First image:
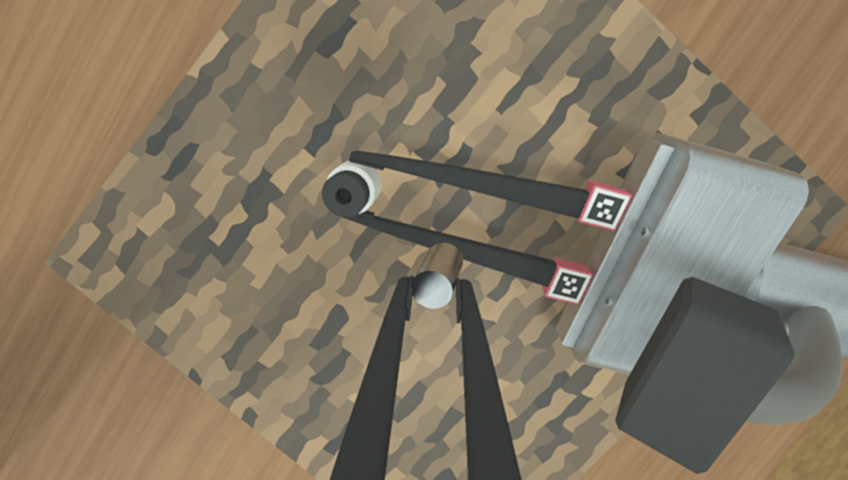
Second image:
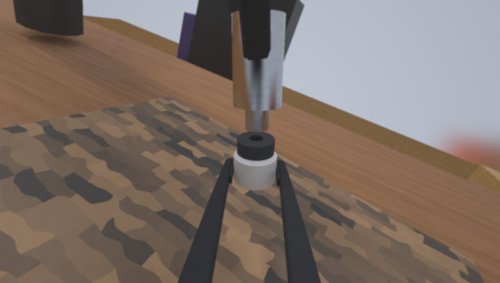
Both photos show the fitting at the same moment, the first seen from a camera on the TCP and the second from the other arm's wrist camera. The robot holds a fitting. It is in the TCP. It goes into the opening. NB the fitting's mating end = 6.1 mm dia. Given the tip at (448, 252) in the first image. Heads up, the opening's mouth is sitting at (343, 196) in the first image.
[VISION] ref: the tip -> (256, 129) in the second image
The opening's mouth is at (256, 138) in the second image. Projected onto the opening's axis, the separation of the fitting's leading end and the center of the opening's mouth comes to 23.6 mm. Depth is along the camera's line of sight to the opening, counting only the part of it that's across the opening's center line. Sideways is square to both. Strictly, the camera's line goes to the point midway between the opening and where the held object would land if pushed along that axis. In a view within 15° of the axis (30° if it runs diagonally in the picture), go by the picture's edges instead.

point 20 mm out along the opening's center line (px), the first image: (326, 212)
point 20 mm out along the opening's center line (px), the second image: (257, 96)
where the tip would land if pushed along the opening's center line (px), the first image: (452, 228)
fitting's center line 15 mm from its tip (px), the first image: (439, 271)
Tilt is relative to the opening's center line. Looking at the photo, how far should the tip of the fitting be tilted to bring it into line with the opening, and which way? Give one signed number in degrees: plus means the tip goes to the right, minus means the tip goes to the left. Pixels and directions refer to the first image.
-6°
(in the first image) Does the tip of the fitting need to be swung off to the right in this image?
No.
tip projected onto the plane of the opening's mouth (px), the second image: (253, 200)
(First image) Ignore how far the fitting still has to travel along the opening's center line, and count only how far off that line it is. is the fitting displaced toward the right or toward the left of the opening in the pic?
toward the right
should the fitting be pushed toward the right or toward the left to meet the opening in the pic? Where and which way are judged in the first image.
toward the left
